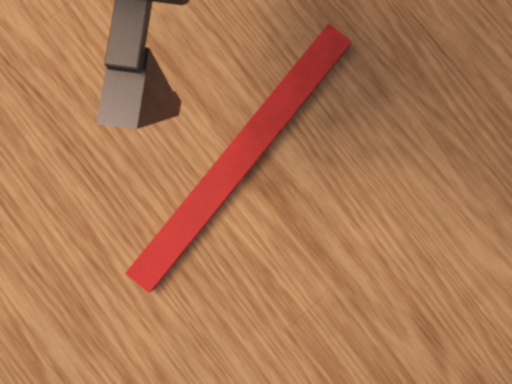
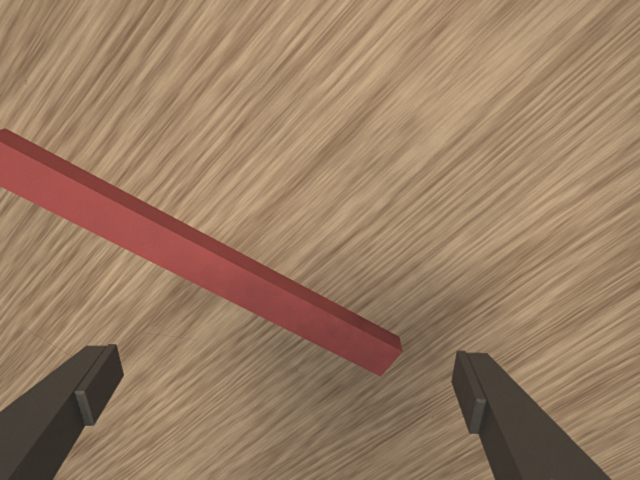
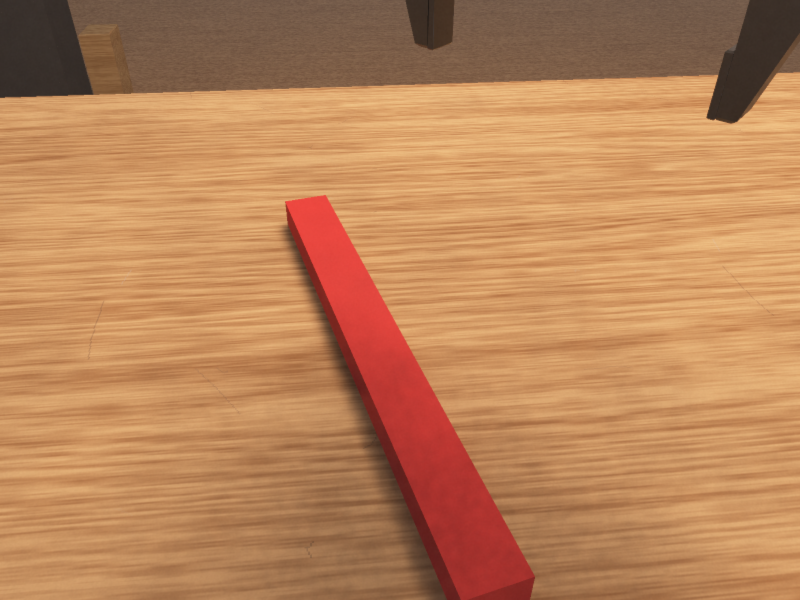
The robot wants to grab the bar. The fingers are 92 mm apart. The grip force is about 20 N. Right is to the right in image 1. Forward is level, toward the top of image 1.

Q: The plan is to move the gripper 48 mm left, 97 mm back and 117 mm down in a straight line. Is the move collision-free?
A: No
